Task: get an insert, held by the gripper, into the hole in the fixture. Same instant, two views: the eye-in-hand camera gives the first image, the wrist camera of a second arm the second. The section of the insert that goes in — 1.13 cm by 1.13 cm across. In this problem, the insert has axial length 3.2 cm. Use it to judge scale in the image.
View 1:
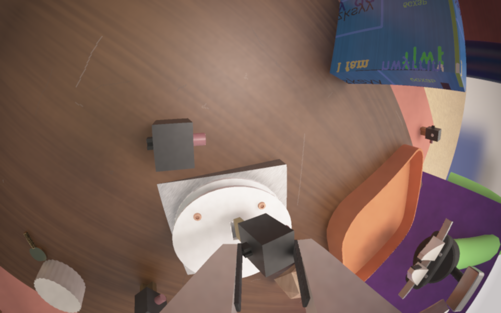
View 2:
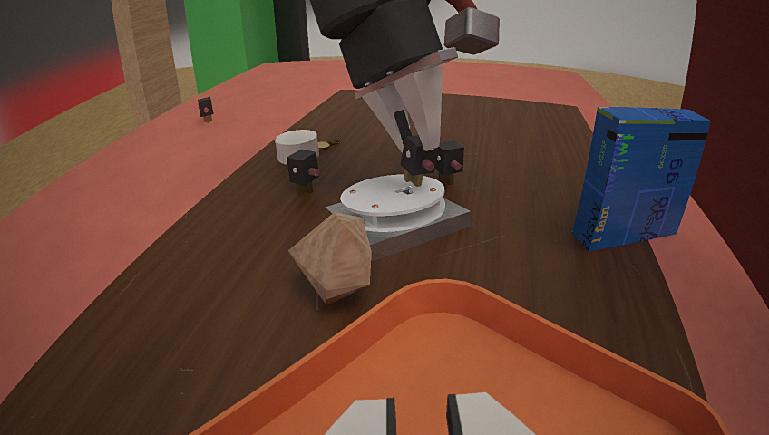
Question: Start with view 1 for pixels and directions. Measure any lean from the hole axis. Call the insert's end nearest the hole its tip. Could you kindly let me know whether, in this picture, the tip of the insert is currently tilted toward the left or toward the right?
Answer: The tip is tilted toward the left.

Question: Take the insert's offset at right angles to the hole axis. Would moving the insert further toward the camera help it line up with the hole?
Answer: No

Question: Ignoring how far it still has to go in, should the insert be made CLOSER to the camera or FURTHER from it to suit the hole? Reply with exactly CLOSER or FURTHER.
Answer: FURTHER

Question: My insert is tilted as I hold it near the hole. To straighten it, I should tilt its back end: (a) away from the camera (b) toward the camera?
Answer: a
